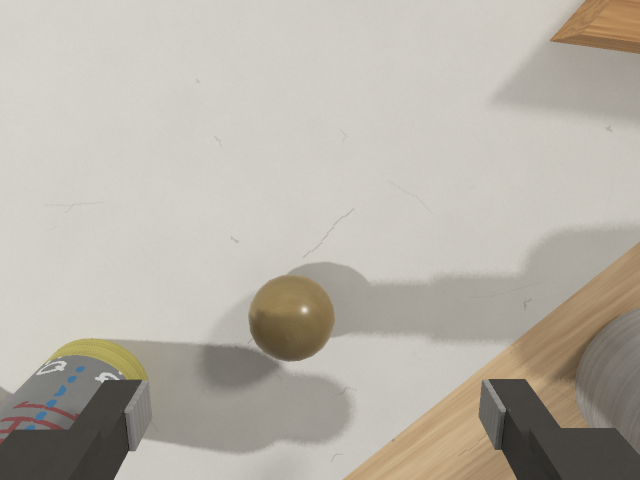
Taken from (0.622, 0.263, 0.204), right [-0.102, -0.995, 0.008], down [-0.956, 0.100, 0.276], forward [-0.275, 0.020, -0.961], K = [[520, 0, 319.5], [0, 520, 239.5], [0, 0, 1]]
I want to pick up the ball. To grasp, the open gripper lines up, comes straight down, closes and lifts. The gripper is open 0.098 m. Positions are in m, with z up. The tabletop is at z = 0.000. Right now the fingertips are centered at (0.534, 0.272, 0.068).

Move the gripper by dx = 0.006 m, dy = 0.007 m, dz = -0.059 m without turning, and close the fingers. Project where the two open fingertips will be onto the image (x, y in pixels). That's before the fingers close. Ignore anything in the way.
(176, 303) and (418, 303)

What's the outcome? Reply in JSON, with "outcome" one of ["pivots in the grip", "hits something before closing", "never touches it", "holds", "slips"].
{"outcome": "holds"}
